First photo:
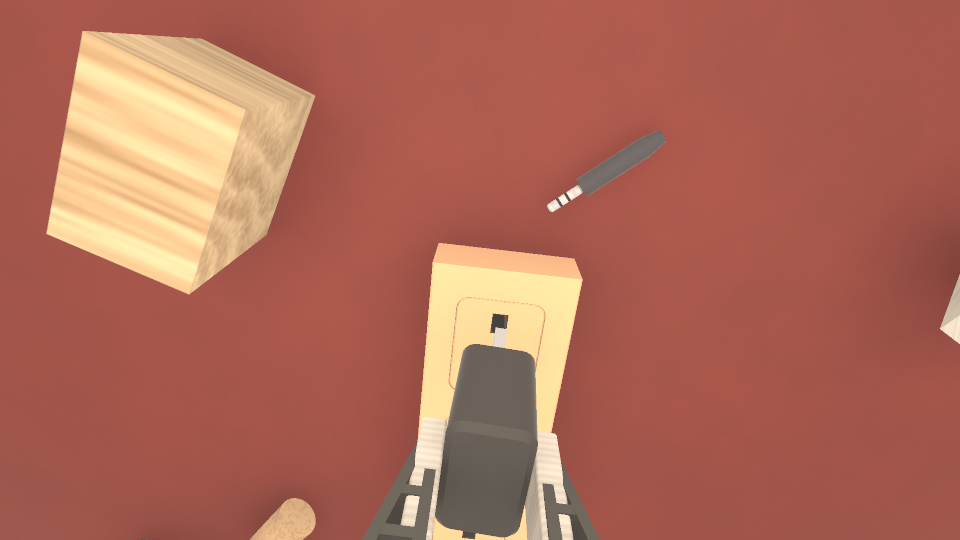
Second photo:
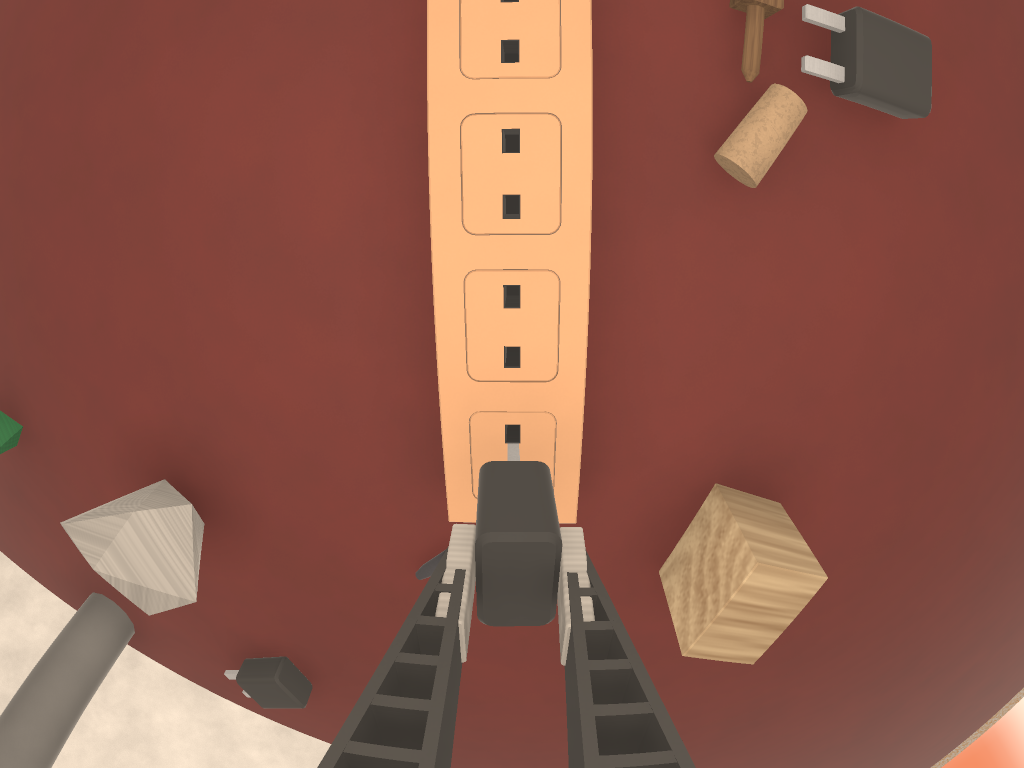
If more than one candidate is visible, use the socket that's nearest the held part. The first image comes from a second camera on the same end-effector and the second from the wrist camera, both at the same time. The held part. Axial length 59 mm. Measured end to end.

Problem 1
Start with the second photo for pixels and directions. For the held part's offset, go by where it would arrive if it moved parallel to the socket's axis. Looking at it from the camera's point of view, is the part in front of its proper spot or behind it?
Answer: behind
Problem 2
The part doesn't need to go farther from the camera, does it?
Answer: No, it doesn't.
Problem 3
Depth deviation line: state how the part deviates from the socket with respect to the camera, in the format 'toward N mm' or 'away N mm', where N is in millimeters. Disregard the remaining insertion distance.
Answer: away 1 mm
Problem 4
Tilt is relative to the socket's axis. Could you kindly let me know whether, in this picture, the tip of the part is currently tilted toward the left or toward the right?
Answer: The tip is tilted toward the left.
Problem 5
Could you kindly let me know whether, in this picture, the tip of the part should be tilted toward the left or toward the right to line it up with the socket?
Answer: The tip should be tilted toward the right.
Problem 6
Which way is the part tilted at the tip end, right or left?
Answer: Left
